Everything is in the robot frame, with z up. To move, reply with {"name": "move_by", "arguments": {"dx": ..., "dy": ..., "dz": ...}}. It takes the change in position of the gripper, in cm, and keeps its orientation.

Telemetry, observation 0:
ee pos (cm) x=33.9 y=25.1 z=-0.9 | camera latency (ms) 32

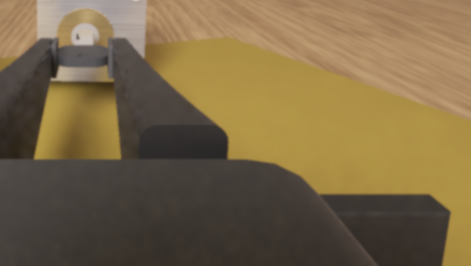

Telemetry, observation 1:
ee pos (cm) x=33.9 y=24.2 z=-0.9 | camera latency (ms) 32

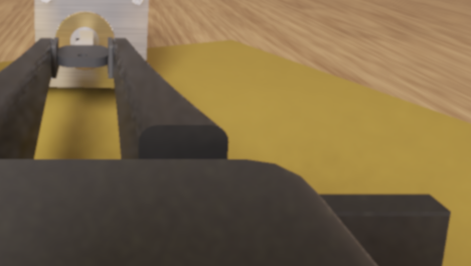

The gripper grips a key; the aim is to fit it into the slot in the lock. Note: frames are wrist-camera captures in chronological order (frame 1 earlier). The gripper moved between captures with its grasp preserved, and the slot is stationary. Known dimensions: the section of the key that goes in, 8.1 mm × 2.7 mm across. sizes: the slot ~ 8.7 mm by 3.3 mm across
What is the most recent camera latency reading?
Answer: 32 ms
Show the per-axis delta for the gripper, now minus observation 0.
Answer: x=0.0 y=-0.9 z=0.0
